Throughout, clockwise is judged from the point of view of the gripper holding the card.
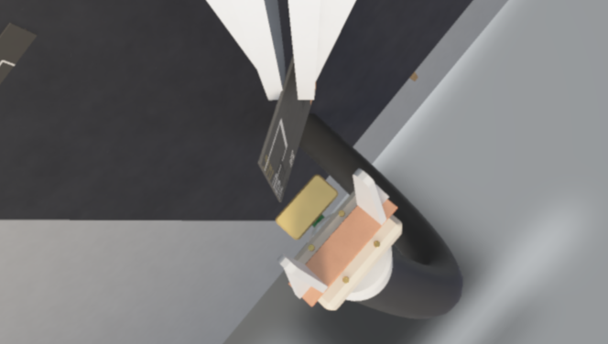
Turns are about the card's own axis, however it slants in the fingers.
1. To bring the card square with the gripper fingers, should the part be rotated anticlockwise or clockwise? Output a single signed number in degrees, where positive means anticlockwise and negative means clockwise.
17

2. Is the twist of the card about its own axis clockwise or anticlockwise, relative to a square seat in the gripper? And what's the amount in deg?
17° clockwise
